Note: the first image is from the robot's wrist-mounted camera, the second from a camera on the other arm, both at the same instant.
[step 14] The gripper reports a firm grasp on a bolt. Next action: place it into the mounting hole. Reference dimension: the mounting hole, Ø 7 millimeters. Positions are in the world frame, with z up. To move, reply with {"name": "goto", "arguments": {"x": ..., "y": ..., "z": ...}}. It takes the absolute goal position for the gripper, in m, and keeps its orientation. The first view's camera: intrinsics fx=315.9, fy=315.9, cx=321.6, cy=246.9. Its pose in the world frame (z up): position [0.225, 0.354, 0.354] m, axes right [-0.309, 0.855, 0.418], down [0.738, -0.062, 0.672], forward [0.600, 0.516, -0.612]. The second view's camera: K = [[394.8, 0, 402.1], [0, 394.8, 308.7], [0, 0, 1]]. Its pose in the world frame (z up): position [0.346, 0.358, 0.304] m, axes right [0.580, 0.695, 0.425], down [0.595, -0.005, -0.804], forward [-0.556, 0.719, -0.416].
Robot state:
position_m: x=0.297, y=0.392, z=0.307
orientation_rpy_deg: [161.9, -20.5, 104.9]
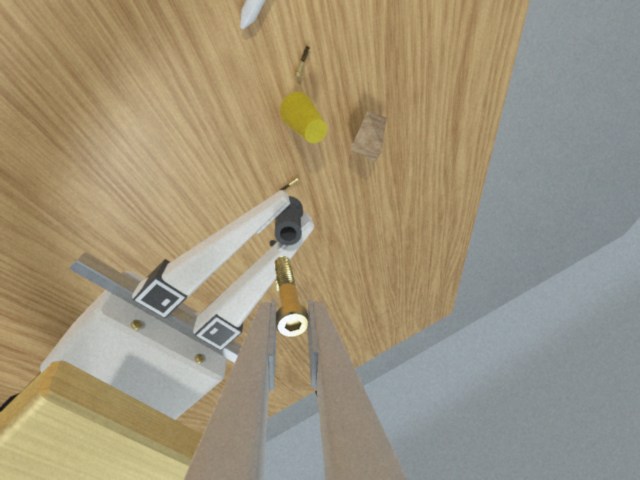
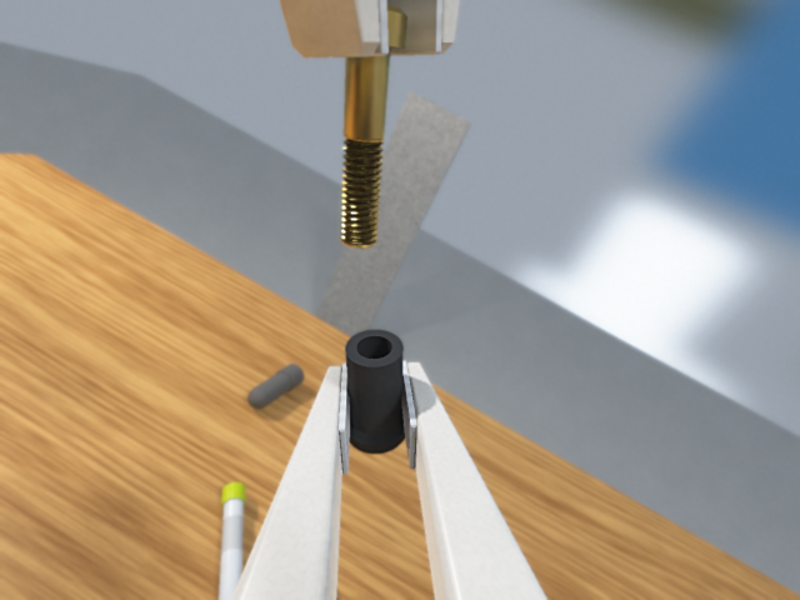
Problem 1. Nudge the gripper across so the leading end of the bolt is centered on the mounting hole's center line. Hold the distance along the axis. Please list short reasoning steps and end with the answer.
Now at x=0.297, y=0.392, z=0.307
Move by x=0.000, y=0.002, z=0.001
x: 0.297 + 0.000 = 0.297
y: 0.392 + 0.002 = 0.394
z: 0.307 + 0.001 = 0.308
Answer: {"name": "goto", "arguments": {"x": 0.297, "y": 0.394, "z": 0.308}}
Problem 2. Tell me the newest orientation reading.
[161.9, -20.5, 104.9]
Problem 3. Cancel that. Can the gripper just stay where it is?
{"name": "goto", "arguments": {"x": 0.297, "y": 0.392, "z": 0.307}}
